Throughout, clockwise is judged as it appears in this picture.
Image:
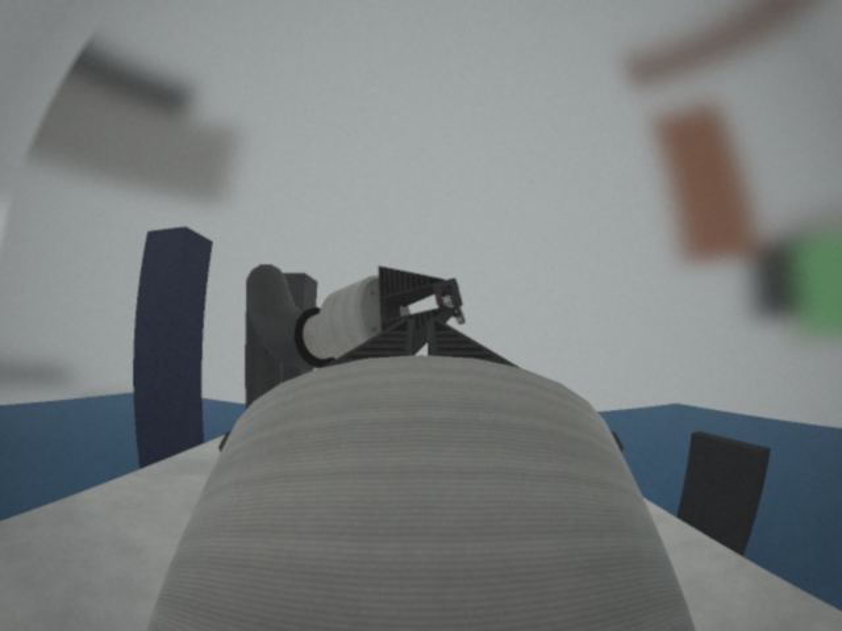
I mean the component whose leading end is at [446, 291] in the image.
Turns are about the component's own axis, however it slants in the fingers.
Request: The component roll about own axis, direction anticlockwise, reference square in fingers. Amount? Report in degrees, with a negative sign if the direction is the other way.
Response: 5
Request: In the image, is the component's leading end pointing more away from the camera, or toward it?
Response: toward
